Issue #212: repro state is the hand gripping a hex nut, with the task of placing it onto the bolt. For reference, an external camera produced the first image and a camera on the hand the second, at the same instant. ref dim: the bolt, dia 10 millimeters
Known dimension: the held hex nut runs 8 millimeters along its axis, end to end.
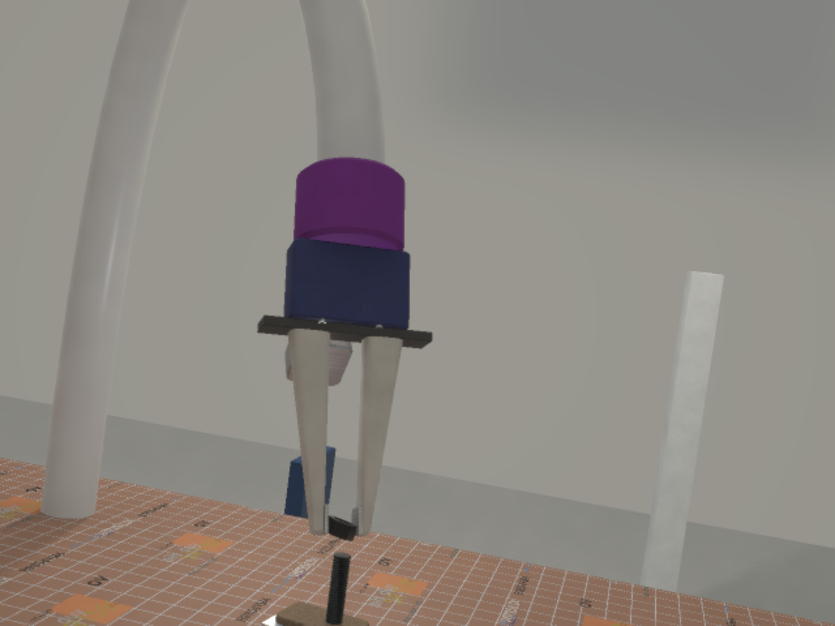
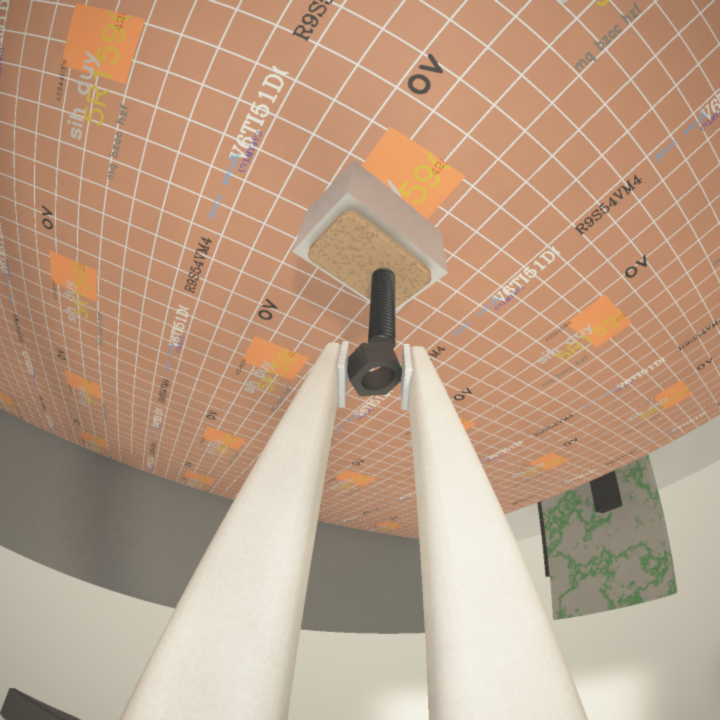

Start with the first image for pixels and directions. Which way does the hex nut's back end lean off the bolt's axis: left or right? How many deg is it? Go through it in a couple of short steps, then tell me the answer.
Leading end at (337, 535)
10 mm back along its center line: (343, 518)
If it were straight, that would be at (339, 517)
The difference has a component of 4.6 px right
At about 1.8 px/mm, that's 4.6 / 1.8 = 2.6 mm
Its back end leans asin(2.6 / 10) = 15° that way, so its leading end points left
Answer: 15 deg right

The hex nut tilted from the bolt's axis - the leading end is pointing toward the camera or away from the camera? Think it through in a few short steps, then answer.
If it were straight, the hex nut would be seen about 73° from end-on
It's seen about 83° from end-on
Its back end leans 83 - 73 = 10° away from the camera, so its leading end points toward the camera
Answer: Toward

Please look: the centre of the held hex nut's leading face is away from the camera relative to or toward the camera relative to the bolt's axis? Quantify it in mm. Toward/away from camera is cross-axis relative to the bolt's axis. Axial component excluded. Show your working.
The first image: leading end at (337, 535), bolt at (342, 554)
The second image: leading end at (371, 359), bolt at (381, 345)
Let g be the gap along the axis, d the offset away from the first image's camera, and s the offset to the right in the first image
s ≈ -4.2 mm
In the first image it looks 10.1 mm out along the axis: 0.95 g + 0.31 d = 10.1
In the second image it looks 4.7 mm out along the axis: 0.76 g - 0.63 d + 0.19 s = 4.7
Solving: g = 9.7 mm, d = 2.9 mm
Answer: 2.9 mm away
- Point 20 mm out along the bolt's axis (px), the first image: (346, 519)
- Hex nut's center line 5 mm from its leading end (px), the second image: (375, 370)
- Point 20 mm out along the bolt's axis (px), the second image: (380, 393)
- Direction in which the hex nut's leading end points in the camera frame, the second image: [-0.25, -0.71, 0.66]
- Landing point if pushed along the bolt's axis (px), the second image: (372, 337)
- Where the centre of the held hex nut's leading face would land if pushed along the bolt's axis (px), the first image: (335, 552)

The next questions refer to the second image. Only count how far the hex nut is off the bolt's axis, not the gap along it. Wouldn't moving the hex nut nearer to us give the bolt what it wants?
No

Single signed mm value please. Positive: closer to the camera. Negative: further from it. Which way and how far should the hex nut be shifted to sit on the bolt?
-3.9

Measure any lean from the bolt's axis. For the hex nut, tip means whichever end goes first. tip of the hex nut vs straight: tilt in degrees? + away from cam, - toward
+5°

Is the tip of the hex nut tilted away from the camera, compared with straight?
Yes
